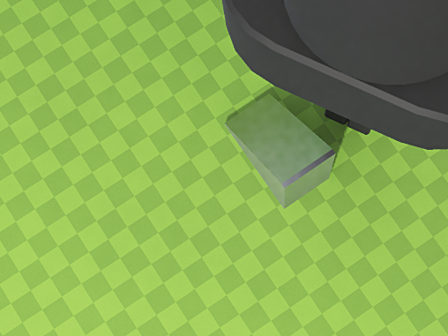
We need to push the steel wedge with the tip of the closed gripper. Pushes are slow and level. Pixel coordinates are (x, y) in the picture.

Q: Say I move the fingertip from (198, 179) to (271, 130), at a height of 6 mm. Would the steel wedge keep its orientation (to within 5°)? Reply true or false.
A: false

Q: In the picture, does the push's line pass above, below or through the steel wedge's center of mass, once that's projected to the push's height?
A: Above it
